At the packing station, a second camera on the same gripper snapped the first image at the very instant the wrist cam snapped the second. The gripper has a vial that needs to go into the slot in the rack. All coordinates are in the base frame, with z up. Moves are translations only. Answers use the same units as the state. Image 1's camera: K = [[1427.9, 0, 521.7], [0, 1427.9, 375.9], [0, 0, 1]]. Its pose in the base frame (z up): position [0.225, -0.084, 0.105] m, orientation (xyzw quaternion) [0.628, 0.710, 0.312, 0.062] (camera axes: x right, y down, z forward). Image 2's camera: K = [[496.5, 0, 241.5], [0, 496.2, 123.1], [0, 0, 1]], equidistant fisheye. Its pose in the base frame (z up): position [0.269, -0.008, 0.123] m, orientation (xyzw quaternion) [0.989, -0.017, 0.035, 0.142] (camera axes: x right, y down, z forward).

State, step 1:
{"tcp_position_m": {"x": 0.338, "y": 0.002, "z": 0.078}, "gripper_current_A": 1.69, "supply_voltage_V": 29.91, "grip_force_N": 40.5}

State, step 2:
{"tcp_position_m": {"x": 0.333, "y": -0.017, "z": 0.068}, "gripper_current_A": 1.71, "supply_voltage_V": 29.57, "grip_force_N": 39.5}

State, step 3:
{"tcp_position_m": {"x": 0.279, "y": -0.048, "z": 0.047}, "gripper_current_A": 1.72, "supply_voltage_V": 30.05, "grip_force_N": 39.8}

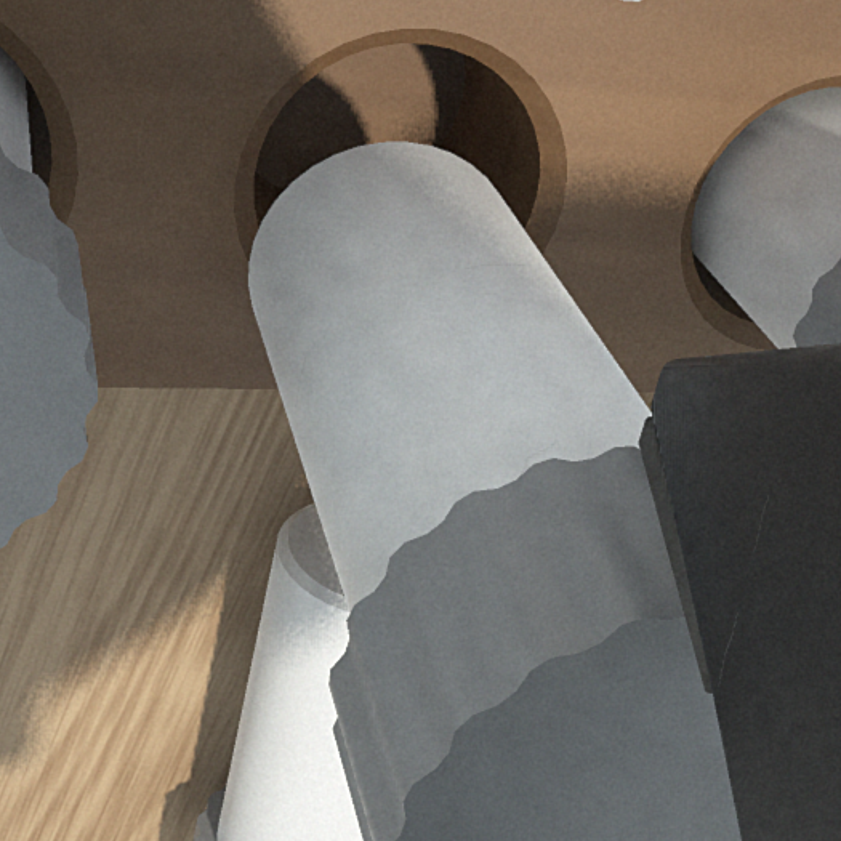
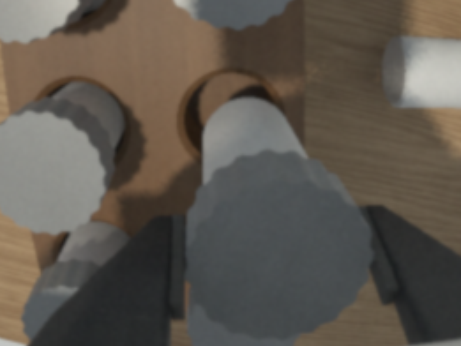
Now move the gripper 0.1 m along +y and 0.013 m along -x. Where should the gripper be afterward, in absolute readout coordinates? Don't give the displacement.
{"x": 0.266, "y": 0.052, "z": 0.047}
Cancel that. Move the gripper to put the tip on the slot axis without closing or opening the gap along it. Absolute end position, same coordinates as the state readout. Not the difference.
{"x": 0.275, "y": -0.045, "z": 0.047}
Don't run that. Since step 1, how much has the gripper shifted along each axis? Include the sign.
{"x": -0.059, "y": -0.050, "z": -0.031}
